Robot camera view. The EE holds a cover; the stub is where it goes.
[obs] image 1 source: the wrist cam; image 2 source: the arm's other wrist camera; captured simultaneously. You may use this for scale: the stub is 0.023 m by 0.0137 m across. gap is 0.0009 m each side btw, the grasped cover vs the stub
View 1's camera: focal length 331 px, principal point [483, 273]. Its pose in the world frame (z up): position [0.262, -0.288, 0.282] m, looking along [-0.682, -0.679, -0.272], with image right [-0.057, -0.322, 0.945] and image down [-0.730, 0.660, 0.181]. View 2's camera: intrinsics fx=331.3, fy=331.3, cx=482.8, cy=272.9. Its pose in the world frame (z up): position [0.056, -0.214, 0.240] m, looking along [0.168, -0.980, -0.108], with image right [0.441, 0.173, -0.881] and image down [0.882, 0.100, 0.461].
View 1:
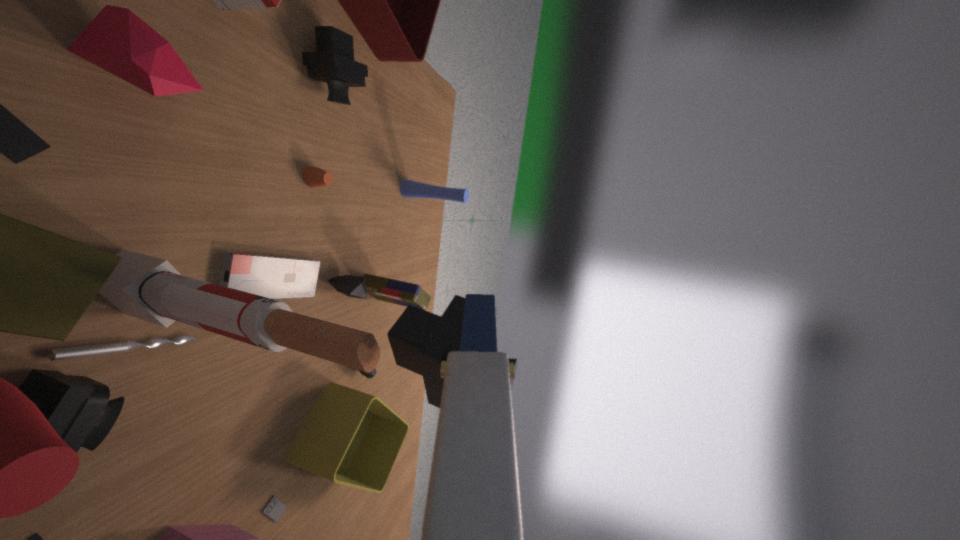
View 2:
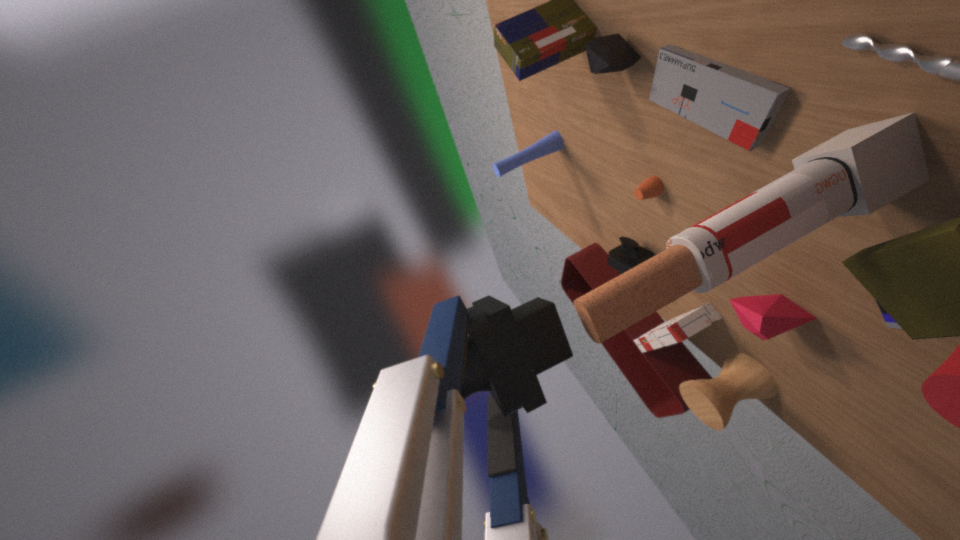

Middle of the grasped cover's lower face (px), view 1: [402, 335]
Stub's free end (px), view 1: [369, 353]
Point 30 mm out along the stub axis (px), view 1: [423, 368]
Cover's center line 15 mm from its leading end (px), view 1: [428, 345]
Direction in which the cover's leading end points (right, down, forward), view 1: [-0.92, -0.30, 0.26]
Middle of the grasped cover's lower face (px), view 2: [555, 325]
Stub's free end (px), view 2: [586, 321]
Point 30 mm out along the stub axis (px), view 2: [531, 353]
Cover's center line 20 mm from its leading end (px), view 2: [520, 342]
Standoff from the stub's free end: 10.9 mm
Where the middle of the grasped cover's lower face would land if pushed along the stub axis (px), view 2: [573, 315]
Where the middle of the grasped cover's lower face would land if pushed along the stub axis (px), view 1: [384, 330]
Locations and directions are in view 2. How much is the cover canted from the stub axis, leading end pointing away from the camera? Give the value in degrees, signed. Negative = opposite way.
6
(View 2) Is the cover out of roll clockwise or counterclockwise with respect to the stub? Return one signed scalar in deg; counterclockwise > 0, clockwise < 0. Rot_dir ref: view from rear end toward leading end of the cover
0
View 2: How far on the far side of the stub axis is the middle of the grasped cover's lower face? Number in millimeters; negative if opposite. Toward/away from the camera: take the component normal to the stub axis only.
13.3
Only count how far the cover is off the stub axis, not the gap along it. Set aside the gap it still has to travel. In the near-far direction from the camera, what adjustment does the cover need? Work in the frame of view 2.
Move it nearer the camera.
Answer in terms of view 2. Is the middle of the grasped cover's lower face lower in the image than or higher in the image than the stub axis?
Higher
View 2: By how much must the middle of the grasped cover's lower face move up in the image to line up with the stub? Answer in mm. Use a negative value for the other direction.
-5.8
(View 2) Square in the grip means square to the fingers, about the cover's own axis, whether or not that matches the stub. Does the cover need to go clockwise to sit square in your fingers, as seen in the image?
Yes
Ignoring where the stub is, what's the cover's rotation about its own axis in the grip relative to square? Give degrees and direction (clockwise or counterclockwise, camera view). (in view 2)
16° counterclockwise
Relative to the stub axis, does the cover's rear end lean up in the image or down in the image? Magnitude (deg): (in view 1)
6° down
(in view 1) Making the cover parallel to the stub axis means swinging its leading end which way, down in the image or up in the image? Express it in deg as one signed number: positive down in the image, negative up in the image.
6
